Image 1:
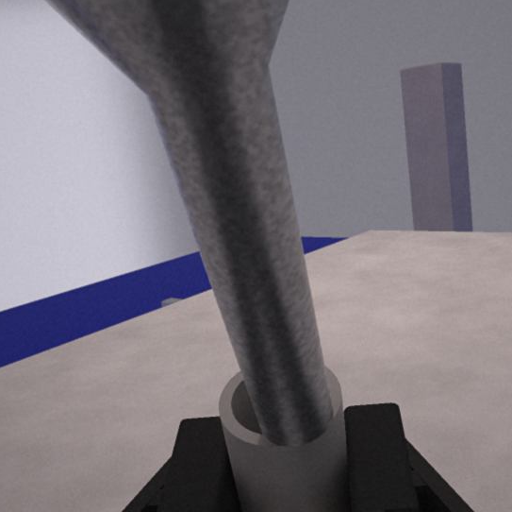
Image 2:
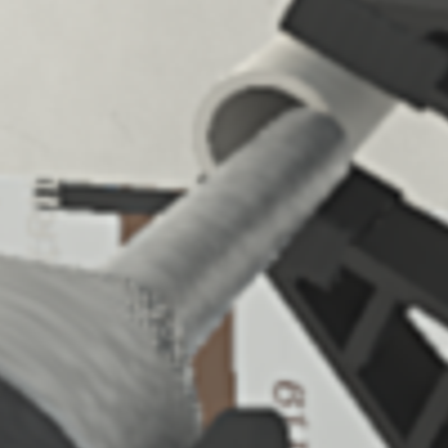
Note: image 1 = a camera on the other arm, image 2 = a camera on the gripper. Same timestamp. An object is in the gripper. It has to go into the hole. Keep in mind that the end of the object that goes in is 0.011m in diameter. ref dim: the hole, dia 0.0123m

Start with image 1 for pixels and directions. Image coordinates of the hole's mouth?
(280, 397)
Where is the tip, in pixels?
(296, 417)
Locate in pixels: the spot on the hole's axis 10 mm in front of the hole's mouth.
(269, 334)
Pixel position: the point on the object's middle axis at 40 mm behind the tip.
(208, 83)
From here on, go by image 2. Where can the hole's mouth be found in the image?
(265, 141)
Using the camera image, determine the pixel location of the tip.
(310, 148)
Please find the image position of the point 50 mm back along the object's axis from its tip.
(62, 392)
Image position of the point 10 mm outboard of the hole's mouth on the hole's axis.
(230, 173)
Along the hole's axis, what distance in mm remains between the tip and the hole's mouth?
1.0 mm
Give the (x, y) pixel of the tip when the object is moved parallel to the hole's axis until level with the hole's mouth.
(313, 144)
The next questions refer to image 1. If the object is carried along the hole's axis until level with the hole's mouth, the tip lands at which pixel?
(297, 423)
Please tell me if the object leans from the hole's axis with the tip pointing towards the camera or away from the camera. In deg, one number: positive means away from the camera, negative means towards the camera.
-2
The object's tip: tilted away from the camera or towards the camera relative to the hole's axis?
towards
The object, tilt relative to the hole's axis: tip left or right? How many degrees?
right, 5°
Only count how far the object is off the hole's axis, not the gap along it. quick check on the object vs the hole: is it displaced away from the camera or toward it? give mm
toward the camera, 4.8 mm
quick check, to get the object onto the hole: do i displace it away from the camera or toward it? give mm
away from the camera, 4.8 mm
